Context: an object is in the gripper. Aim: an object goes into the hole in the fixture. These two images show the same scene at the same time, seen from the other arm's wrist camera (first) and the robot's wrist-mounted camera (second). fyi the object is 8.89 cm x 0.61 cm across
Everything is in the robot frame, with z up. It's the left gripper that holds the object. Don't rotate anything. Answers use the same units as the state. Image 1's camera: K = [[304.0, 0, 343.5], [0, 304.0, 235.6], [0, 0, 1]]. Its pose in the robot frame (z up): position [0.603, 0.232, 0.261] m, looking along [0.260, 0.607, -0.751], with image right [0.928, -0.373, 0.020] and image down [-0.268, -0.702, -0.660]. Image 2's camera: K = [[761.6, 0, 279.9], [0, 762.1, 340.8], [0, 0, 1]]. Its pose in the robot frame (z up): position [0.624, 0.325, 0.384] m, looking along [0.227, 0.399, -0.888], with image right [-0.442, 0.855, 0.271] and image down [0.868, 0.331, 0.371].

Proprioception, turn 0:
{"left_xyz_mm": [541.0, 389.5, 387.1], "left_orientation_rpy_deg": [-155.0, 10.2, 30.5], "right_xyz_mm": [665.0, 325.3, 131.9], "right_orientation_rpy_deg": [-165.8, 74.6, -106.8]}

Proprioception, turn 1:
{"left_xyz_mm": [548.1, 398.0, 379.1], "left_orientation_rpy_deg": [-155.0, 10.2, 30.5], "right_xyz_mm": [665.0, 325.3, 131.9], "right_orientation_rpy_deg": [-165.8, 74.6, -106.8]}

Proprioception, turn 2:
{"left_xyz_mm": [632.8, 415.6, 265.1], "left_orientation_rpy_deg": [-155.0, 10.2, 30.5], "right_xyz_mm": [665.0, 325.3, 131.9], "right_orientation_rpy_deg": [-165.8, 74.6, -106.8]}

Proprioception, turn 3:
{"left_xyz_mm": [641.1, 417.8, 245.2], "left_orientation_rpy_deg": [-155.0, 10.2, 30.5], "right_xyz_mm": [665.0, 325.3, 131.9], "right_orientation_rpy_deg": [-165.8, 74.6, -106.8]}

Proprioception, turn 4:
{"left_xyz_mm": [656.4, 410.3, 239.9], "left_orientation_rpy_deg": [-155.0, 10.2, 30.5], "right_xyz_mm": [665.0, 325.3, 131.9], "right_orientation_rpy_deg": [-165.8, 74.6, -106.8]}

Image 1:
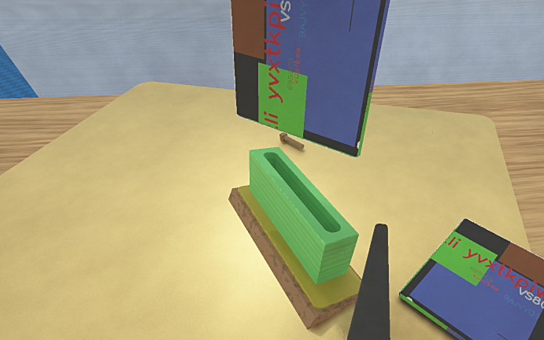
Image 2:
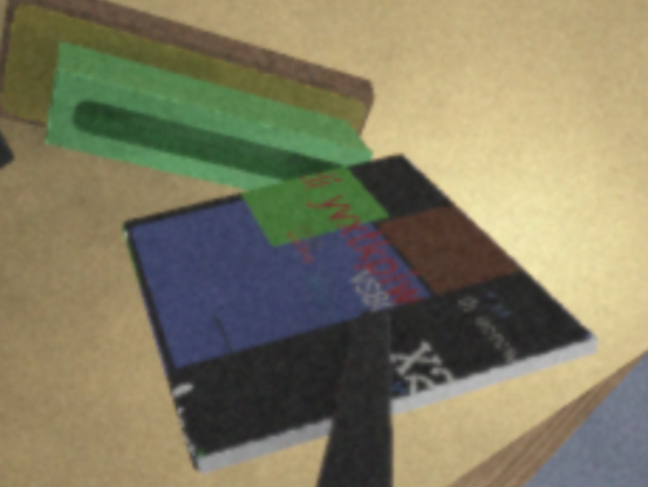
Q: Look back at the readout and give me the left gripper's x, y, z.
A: [656.4, 410.3, 239.9]

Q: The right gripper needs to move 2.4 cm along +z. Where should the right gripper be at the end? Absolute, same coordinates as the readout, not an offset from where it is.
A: [665.0, 325.3, 155.9]

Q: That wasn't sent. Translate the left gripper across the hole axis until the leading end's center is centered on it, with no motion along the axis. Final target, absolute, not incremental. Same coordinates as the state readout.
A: [658.8, 399.8, 239.8]
